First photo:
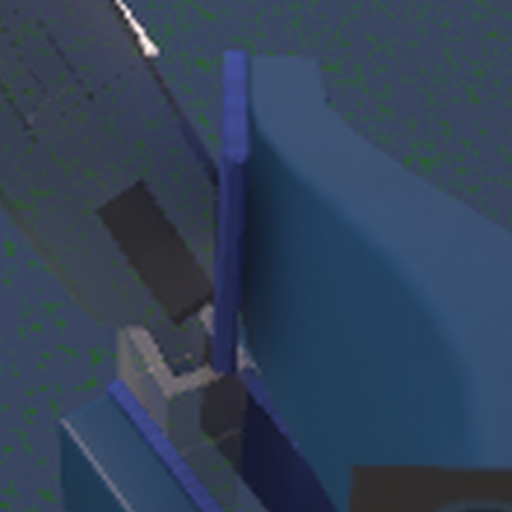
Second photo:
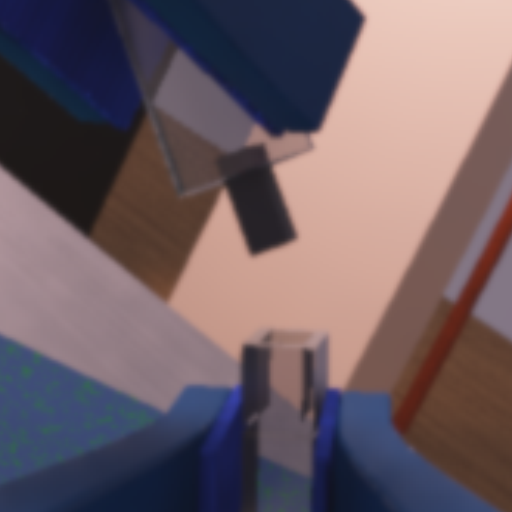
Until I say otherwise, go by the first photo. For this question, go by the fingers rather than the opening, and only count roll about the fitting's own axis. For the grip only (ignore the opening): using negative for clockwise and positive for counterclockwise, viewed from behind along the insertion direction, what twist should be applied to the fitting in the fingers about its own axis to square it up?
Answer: -32°
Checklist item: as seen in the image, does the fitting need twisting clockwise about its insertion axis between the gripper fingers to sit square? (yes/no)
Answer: Yes
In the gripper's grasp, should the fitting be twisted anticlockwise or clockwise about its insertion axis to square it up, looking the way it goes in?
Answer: Clockwise
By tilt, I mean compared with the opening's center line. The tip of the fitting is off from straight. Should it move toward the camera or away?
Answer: toward
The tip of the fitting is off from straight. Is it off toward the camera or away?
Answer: away
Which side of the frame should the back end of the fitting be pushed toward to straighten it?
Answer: Right
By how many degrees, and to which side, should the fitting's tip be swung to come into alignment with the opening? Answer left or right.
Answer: 20 degrees, left
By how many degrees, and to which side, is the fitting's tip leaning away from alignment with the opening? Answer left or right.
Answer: 20 degrees, right
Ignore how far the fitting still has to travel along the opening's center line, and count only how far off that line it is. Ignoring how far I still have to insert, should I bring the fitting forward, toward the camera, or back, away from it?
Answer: I should bring it back.
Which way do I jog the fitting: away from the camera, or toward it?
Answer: away
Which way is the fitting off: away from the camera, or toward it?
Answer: toward
